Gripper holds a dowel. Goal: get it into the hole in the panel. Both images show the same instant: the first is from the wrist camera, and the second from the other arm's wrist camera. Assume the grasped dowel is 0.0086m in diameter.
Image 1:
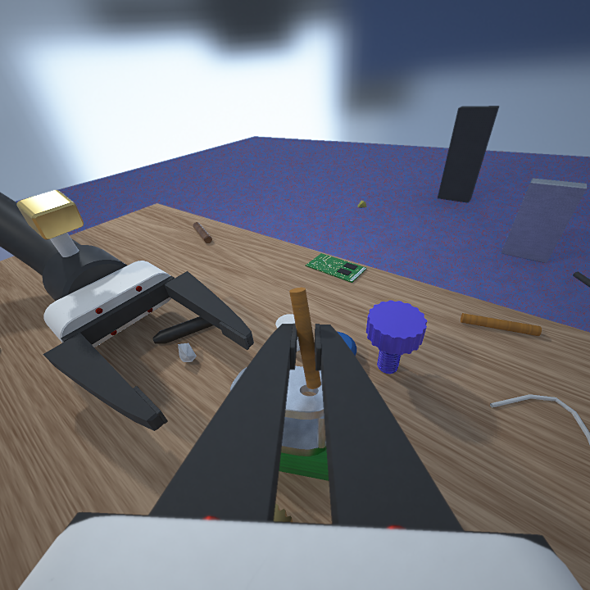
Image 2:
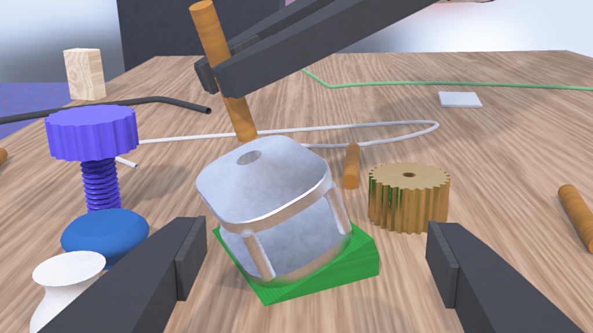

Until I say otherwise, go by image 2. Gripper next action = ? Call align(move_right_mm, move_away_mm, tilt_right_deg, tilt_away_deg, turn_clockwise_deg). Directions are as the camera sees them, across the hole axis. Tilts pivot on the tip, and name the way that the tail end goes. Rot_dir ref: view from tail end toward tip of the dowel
align(-3.1, -4.0, -3, 9, 0)
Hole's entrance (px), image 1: (309, 390)
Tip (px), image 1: (313, 384)
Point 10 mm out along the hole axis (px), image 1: (309, 375)
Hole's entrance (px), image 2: (249, 157)
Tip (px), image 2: (247, 136)
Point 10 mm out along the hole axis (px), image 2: (239, 137)
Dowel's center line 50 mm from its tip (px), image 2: (207, 24)
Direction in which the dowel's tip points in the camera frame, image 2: [0.24, 0.78, 0.58]
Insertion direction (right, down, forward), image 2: [0.33, 0.83, 0.45]
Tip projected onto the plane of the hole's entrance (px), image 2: (254, 151)
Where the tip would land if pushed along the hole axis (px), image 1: (313, 394)
